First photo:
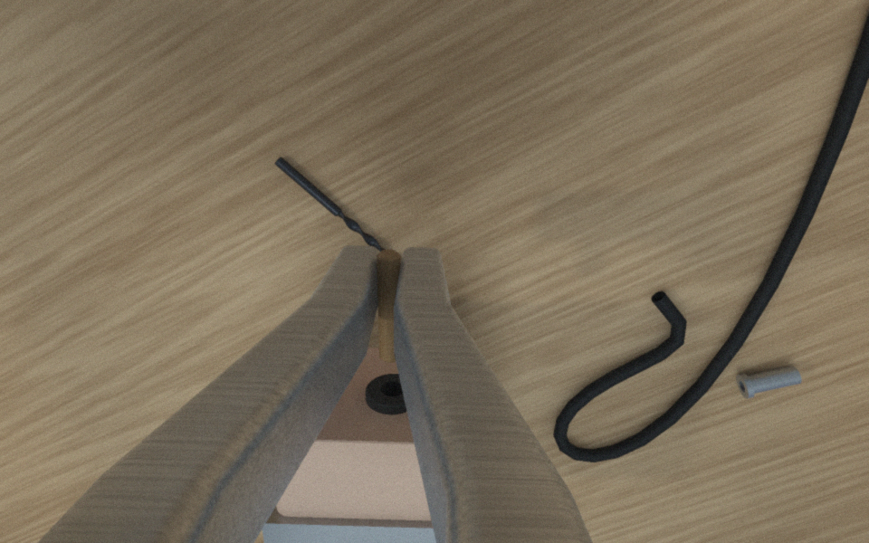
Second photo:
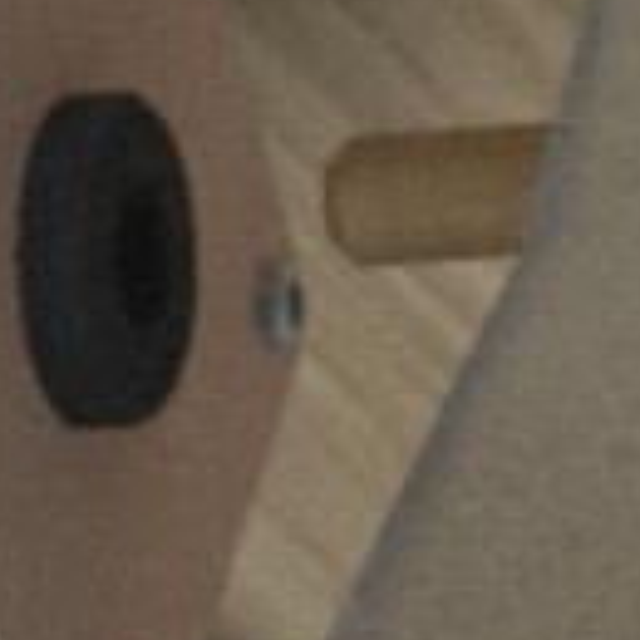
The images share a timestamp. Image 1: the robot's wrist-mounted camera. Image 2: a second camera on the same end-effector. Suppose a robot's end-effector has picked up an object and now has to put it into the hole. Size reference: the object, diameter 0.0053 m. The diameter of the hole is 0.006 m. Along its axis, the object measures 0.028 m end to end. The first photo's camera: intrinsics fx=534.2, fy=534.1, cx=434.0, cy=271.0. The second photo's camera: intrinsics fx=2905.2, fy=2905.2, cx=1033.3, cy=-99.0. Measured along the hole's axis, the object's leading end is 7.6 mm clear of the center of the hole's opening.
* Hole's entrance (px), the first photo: [392, 388]
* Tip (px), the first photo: [390, 358]
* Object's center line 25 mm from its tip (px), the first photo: [388, 264]
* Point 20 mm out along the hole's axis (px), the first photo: [392, 317]
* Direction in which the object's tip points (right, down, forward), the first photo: [-0.02, 0.91, 0.42]
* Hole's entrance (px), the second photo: [143, 256]
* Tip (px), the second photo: [335, 203]
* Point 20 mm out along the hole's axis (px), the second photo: [637, 223]
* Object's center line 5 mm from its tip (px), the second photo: [457, 194]
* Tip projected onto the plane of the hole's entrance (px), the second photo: [151, 215]
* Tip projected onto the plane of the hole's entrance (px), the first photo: [390, 384]
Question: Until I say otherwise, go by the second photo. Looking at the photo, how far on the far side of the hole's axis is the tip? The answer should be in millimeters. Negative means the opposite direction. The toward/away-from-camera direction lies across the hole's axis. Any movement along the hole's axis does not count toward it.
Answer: 1.0
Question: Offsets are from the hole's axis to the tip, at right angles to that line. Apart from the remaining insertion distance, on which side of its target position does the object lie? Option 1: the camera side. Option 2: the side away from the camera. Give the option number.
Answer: 2
